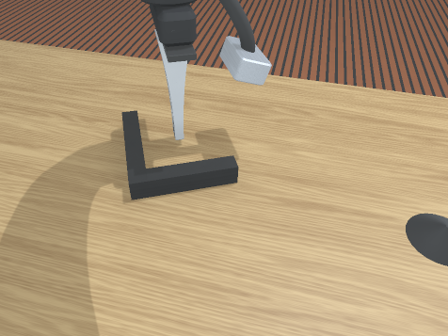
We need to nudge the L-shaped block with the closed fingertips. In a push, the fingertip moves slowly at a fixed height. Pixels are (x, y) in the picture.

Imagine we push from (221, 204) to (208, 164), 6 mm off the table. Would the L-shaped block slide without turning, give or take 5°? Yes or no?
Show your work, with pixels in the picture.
In the picture, it goes mostly up.
The center of mass is at (158, 161).
The push's line passes right of the center of mass.
Pushing up, right of the center of mass, turns it counterclockwise.
Answer: No
